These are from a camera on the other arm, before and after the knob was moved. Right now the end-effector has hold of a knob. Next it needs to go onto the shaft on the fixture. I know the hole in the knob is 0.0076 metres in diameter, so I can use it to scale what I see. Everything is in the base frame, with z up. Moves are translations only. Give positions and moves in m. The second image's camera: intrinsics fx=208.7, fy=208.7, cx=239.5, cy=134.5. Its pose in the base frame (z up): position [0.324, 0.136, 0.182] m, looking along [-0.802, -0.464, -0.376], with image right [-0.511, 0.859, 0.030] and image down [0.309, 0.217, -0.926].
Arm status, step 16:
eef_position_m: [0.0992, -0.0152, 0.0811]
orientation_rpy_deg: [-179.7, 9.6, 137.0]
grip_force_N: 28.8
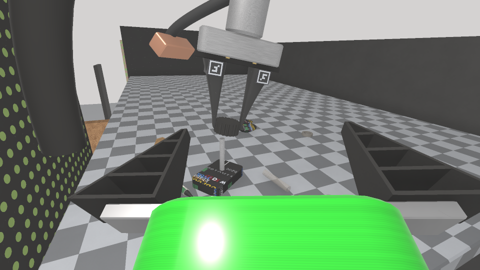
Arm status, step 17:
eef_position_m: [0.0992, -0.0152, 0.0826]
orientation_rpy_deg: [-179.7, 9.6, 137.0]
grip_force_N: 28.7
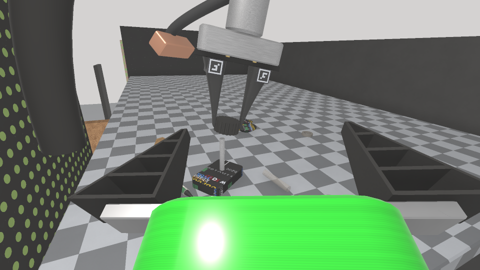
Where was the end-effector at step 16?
[0.0992, -0.0152, 0.0811]
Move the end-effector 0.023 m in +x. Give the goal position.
[0.1222, -0.0152, 0.0826]
